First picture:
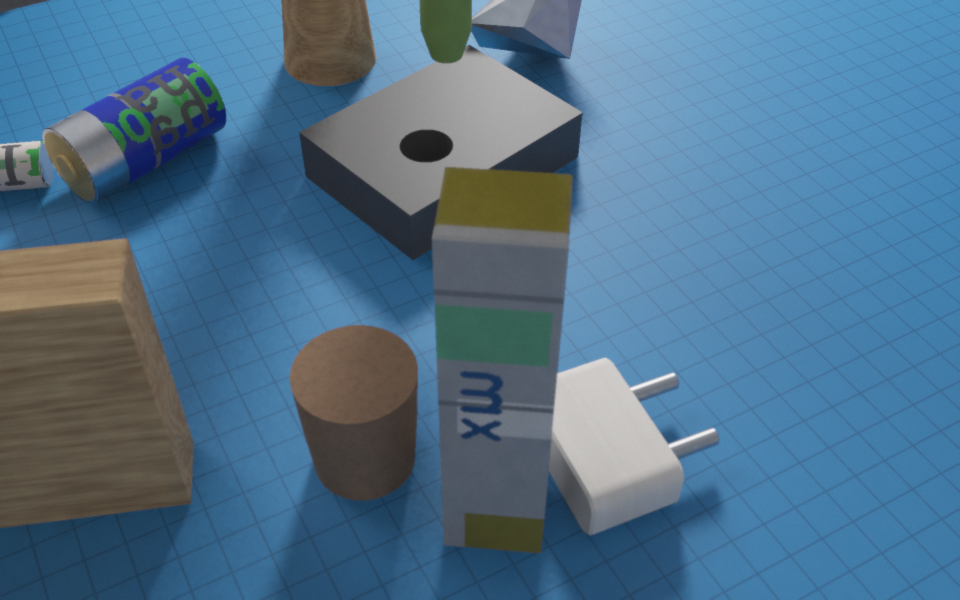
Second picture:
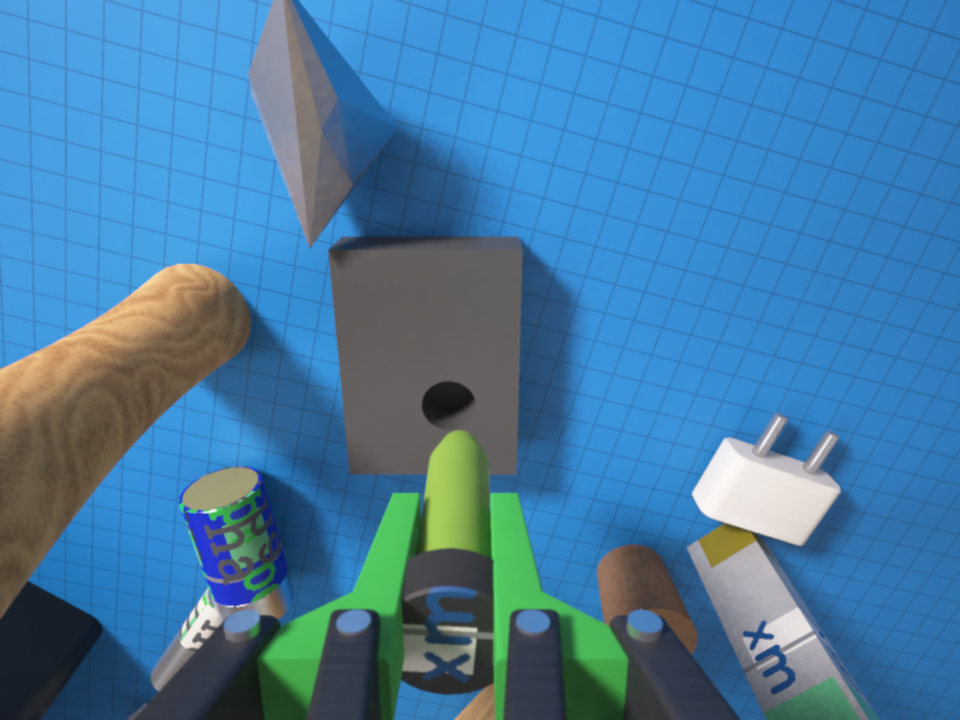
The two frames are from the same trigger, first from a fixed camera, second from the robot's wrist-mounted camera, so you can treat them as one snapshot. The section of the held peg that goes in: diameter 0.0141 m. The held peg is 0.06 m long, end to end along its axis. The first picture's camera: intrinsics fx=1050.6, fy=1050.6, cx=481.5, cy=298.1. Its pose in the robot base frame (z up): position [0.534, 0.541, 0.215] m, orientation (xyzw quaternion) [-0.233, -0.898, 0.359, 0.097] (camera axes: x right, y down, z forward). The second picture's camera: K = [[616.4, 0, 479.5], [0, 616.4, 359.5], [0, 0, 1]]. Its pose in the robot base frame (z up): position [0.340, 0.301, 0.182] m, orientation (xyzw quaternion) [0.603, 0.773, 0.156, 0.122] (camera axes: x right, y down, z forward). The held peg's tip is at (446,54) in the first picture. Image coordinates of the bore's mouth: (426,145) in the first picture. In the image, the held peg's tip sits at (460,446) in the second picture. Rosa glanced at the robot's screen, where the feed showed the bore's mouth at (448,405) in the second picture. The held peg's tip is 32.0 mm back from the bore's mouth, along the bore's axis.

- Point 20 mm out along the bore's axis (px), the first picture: (424,90)
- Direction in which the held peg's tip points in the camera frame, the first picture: [-0.01, 0.69, 0.72]
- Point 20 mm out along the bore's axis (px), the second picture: (445,439)
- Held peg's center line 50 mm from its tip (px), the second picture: (451,596)
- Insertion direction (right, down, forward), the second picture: [0.00, -0.39, 0.92]
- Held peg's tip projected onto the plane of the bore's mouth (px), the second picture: (463,390)
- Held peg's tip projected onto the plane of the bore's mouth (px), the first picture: (448,145)
